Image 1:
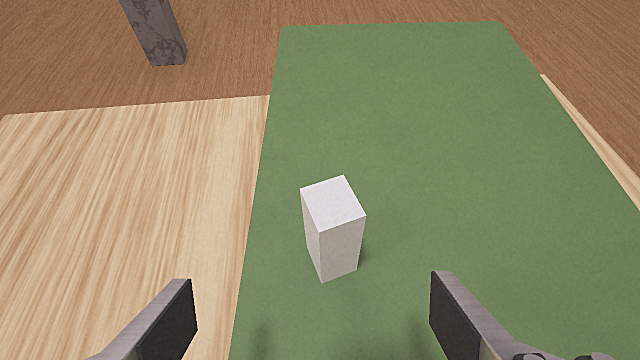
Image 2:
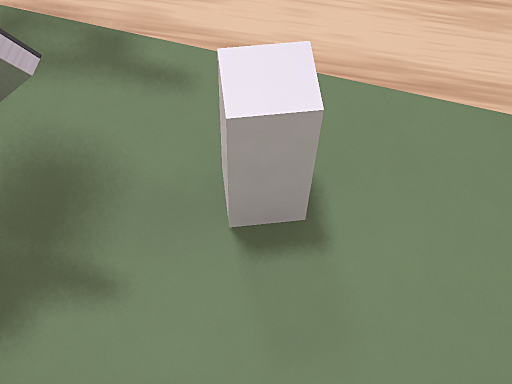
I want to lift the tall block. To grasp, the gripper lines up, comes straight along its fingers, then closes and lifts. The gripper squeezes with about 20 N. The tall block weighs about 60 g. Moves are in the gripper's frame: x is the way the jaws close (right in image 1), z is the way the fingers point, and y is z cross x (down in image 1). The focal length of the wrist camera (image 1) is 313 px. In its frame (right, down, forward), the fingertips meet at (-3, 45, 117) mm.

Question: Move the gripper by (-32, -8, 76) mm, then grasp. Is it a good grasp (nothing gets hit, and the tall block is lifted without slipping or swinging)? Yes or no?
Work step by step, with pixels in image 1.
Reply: Open fingertips: (188, 220) and (333, 215)
Their height above the table: 62 mm
Way in: a finger hits the tall block at (336, 225).
Answer: No

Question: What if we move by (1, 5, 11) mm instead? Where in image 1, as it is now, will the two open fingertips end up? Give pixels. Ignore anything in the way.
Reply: (210, 299) and (423, 293)

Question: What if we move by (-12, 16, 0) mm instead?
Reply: (169, 342) and (397, 335)
